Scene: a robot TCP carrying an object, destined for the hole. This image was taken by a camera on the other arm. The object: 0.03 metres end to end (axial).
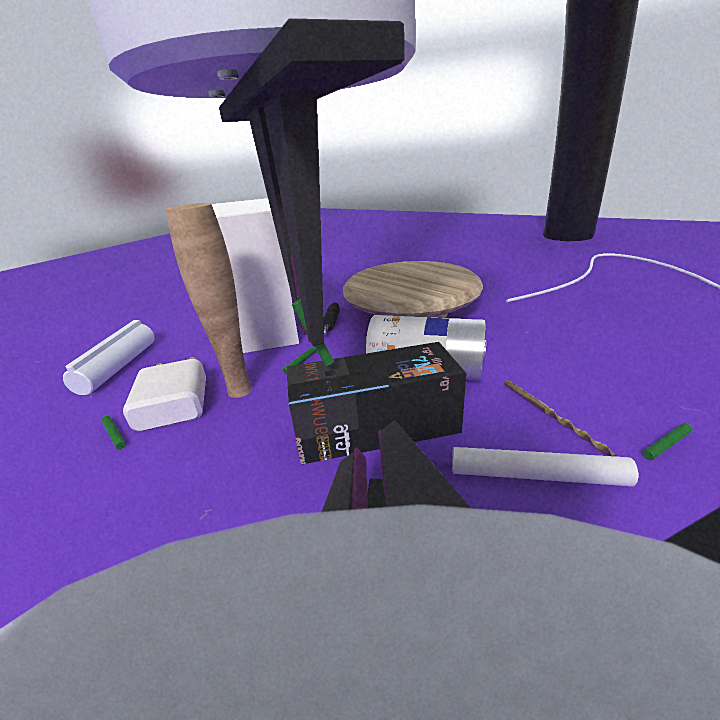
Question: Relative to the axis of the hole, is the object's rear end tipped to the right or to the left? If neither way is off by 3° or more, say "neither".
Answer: left
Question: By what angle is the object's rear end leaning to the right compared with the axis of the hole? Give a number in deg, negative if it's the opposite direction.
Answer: -19
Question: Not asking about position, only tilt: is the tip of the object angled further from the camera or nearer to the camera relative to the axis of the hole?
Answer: nearer
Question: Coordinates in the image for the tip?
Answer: [329, 363]
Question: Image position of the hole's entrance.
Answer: [330, 372]
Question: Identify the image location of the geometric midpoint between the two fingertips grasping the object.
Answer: [311, 336]
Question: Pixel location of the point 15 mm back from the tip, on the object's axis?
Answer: [313, 333]
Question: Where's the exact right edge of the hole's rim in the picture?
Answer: [336, 371]
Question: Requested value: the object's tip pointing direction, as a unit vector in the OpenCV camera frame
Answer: [0.41, 0.83, 0.39]
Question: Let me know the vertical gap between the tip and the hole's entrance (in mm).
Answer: 5.1
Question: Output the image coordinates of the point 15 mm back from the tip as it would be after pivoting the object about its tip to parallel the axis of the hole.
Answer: [325, 331]
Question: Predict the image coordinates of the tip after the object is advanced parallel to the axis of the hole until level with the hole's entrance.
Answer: [331, 373]
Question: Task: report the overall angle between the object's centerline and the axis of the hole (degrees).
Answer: 20
